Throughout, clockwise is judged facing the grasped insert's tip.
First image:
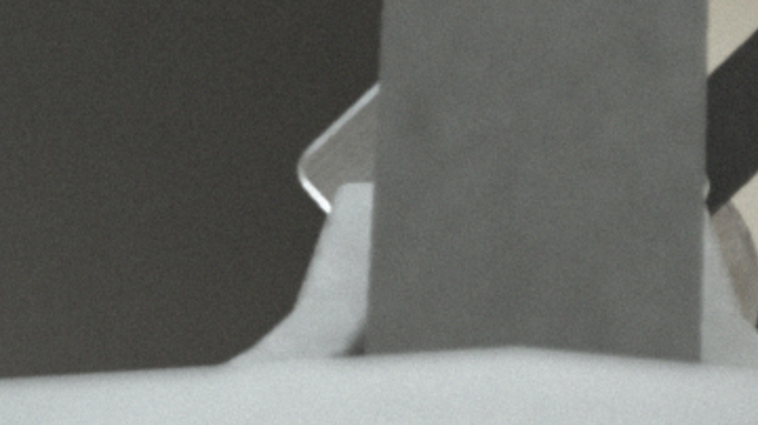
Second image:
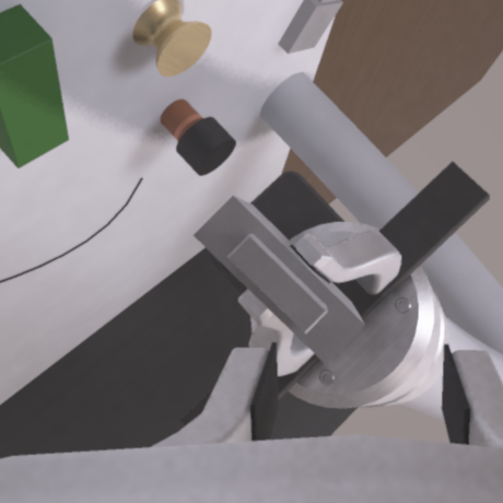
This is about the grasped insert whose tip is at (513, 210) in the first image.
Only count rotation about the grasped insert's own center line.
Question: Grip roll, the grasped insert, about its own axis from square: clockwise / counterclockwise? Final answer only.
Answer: counterclockwise
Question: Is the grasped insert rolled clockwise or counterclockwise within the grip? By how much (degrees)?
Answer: 2° counterclockwise
